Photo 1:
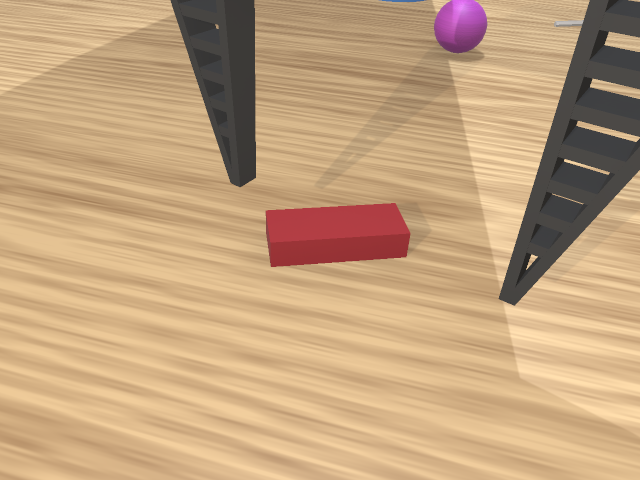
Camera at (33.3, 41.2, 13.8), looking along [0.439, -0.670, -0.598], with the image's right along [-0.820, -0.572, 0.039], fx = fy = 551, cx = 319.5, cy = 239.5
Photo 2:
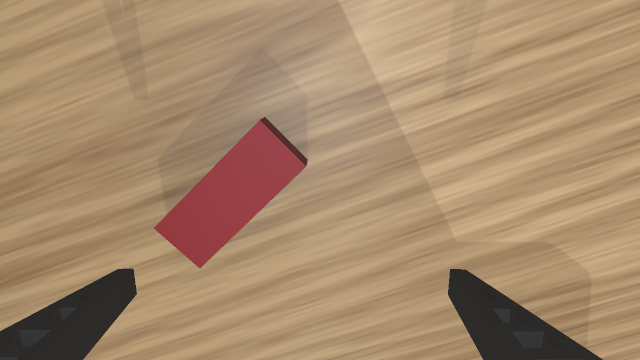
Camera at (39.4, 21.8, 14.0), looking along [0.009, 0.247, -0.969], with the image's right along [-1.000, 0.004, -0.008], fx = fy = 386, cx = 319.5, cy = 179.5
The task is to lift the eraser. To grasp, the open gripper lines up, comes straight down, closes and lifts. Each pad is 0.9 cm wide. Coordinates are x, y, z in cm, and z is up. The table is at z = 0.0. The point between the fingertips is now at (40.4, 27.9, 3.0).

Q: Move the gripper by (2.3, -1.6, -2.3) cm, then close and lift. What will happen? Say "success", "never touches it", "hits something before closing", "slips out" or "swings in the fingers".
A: success

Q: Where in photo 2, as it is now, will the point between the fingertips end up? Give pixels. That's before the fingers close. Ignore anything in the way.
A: (233, 211)

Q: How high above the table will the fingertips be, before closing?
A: 0.7 cm
